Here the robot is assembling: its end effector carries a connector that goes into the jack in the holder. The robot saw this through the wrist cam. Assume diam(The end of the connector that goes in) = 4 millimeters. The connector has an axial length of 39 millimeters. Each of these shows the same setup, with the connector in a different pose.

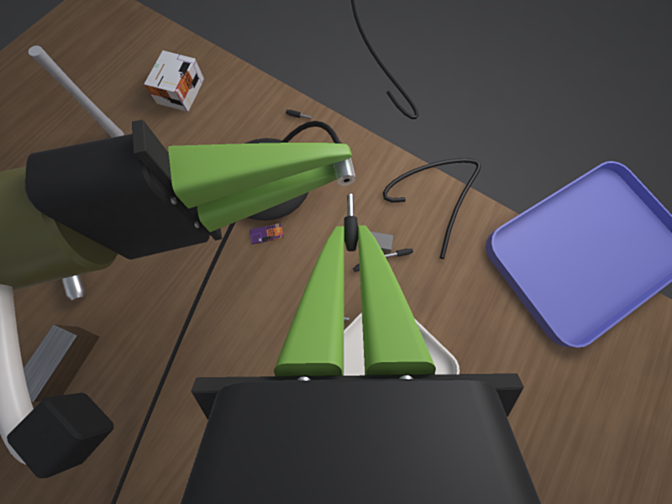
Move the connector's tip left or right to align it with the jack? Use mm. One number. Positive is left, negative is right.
0
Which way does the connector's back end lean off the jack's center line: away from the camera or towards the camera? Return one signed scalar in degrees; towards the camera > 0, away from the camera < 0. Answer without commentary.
+5

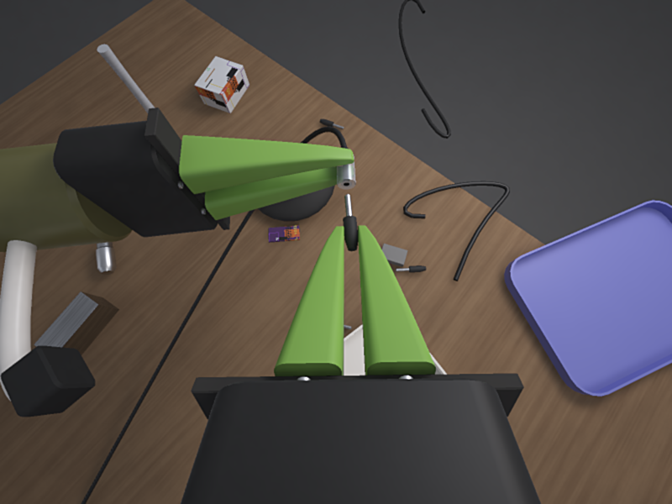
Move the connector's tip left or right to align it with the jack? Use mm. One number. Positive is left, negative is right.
0
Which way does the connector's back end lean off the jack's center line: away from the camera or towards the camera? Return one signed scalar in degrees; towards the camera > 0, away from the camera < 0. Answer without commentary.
+2

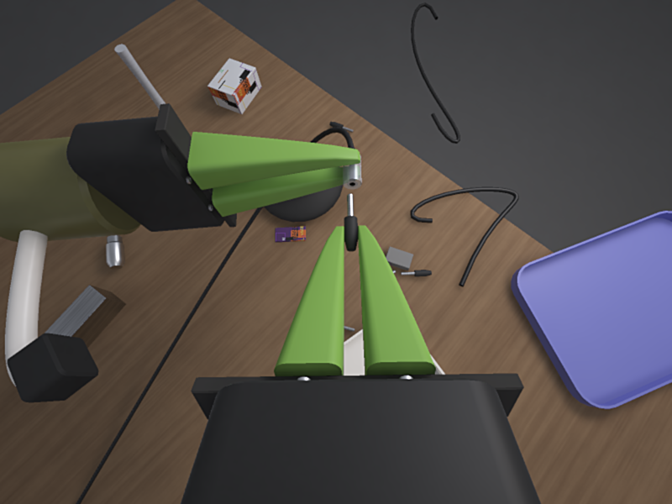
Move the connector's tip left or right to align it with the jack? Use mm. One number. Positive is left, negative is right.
-2
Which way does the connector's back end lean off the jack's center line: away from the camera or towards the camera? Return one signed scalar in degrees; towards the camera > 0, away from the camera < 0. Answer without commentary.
0

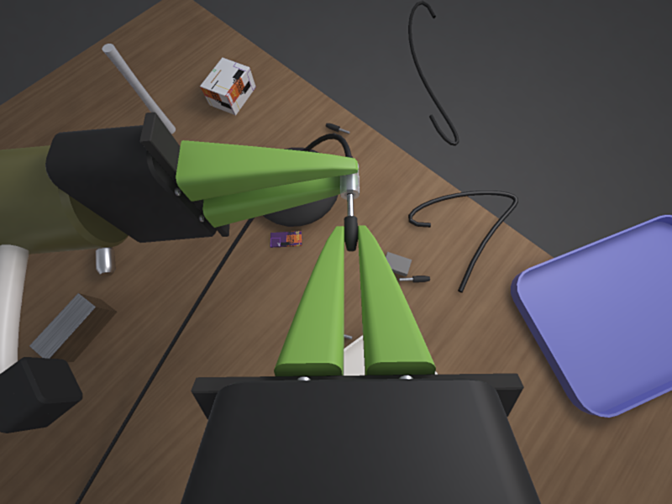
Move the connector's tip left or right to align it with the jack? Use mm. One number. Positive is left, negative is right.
0
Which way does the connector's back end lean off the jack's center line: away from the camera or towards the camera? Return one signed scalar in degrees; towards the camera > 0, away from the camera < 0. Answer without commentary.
0

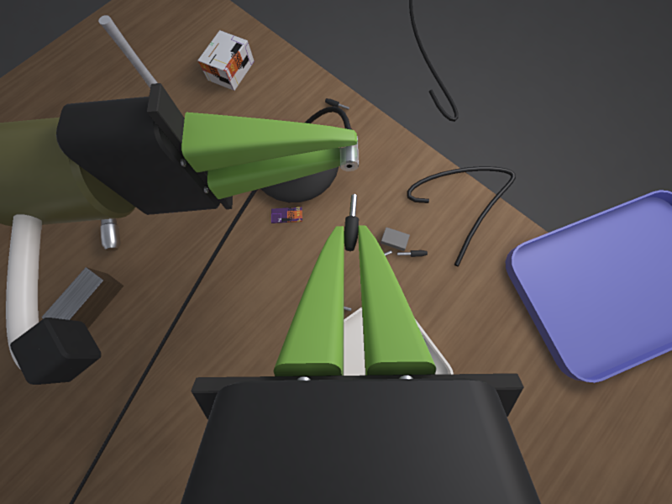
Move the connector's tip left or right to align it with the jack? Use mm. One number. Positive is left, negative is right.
+3
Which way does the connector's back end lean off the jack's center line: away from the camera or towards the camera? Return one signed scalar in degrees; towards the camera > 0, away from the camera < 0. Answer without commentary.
+5

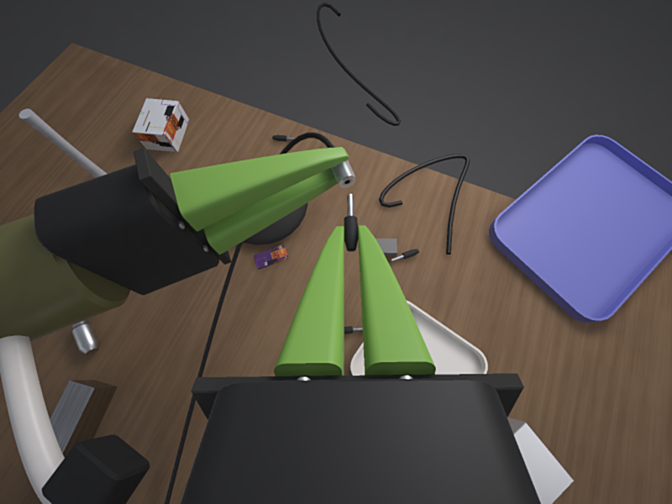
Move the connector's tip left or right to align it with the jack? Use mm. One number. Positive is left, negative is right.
-2

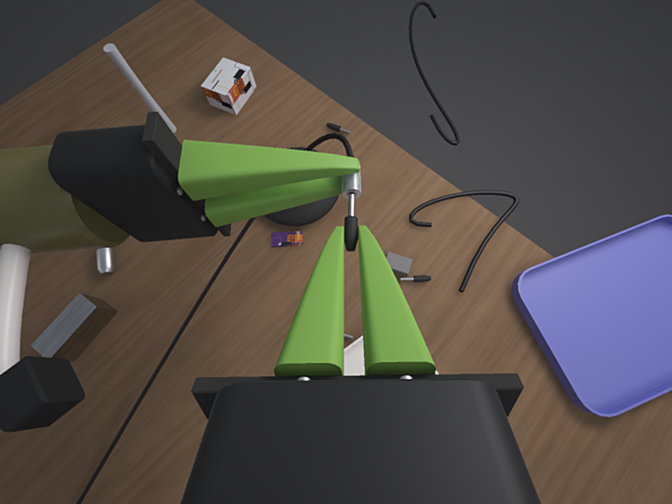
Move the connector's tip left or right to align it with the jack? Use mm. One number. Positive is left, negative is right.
0
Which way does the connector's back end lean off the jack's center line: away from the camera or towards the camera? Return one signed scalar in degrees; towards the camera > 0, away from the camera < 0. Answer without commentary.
0

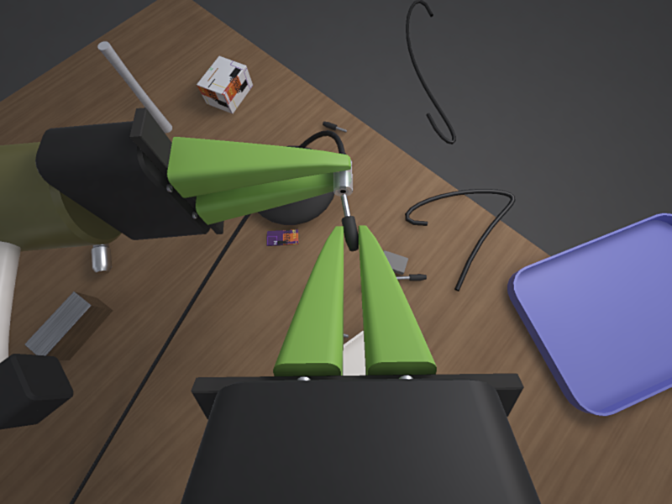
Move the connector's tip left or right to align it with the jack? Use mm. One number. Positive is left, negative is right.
0
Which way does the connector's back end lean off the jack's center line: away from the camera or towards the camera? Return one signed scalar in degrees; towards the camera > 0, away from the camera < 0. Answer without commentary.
0
